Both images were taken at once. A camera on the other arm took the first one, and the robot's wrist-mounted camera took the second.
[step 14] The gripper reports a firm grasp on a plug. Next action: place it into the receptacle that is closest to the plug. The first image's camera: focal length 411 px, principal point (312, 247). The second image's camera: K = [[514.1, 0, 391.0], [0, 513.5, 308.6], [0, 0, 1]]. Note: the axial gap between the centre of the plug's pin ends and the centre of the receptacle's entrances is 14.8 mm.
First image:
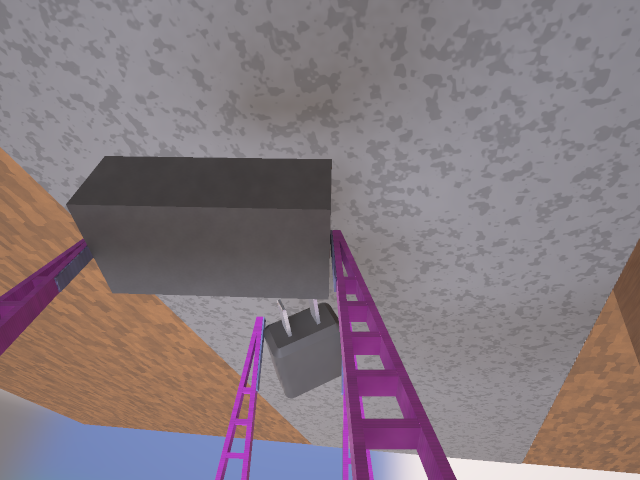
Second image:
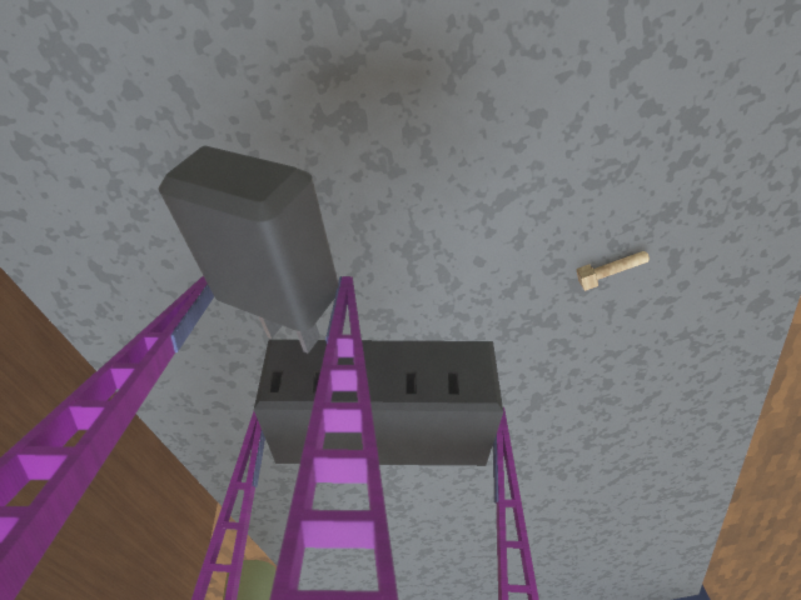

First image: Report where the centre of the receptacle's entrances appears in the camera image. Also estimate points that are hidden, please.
(295, 282)

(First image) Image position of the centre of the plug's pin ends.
(296, 298)

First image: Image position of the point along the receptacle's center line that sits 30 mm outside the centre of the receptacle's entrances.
(298, 333)

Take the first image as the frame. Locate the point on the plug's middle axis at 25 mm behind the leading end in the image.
(304, 336)

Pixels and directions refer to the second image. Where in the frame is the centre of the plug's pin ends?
(294, 337)

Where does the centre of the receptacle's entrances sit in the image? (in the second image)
(296, 381)

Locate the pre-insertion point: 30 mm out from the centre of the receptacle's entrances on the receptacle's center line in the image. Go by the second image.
(280, 317)

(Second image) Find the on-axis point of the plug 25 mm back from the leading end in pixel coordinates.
(270, 276)

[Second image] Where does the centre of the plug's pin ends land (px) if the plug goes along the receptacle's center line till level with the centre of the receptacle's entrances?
(301, 367)

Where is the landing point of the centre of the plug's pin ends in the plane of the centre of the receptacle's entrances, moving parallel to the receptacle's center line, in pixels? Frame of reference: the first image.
(294, 271)

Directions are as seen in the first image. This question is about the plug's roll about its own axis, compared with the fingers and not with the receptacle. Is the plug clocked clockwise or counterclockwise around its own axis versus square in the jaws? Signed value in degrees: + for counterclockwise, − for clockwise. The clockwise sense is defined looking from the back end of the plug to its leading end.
-27

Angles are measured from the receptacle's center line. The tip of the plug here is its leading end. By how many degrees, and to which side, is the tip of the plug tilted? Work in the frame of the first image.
5° to the left

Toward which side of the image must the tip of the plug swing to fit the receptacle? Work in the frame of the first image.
Right

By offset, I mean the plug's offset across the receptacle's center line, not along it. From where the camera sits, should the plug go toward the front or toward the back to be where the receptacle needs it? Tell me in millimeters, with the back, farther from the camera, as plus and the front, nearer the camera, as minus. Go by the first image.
-5.3 mm

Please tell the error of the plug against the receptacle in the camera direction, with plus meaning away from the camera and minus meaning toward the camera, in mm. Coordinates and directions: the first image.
+5.3 mm

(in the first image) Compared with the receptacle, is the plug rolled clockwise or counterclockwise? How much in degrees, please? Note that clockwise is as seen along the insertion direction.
27° clockwise
